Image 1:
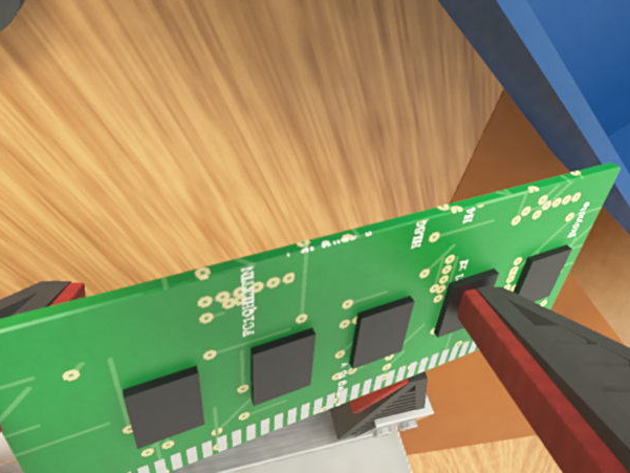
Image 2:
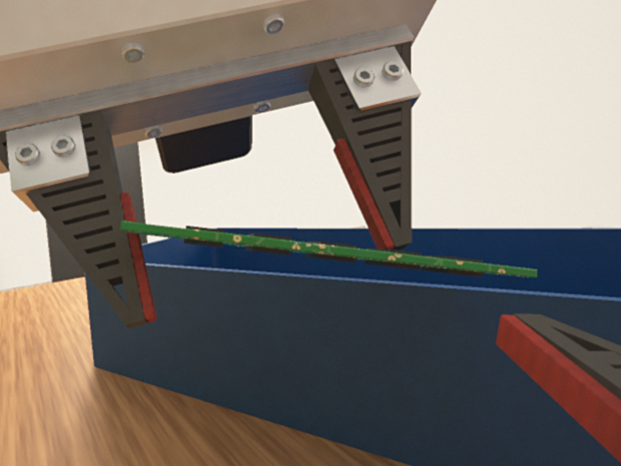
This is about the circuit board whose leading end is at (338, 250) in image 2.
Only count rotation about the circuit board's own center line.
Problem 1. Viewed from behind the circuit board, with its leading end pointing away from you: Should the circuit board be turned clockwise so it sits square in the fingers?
Yes
